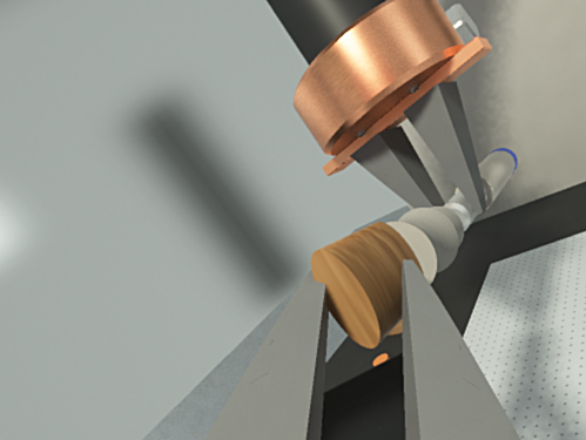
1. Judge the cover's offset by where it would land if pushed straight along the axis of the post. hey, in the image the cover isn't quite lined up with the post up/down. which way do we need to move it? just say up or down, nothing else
down
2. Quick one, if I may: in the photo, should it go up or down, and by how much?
Down, 4.1 mm
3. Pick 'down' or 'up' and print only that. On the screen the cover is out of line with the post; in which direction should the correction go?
down
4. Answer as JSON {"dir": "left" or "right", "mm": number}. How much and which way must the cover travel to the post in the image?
{"dir": "left", "mm": 0.9}
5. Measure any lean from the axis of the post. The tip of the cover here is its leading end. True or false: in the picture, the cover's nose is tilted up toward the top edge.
False
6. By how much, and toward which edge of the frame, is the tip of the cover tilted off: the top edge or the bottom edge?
7° toward the bottom edge
